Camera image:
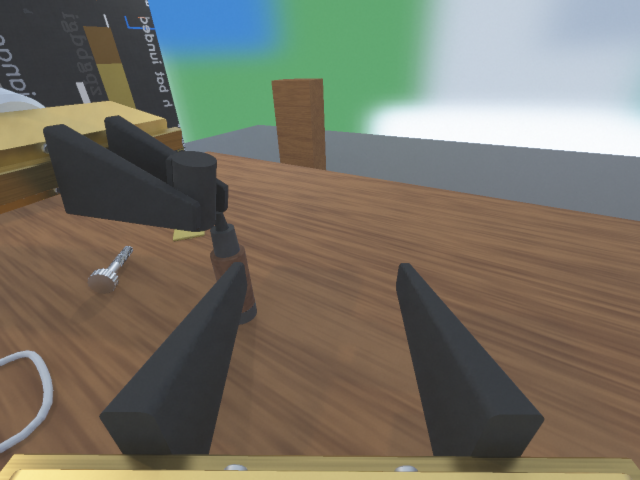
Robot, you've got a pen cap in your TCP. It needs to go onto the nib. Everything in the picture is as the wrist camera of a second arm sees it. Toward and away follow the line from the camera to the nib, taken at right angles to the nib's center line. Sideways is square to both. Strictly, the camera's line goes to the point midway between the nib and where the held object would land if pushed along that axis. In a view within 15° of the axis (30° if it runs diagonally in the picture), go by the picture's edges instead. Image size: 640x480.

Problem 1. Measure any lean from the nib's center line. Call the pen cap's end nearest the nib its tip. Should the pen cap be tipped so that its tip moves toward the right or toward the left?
Its tip should move toward the right.
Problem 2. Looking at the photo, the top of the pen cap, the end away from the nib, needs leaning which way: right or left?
left
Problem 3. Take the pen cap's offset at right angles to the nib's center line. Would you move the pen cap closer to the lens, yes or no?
No
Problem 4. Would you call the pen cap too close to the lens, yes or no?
Yes
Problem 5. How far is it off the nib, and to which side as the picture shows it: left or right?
12 mm to the left
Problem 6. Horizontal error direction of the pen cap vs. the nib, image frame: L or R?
L
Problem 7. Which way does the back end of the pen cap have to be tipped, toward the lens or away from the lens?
Away from the lens
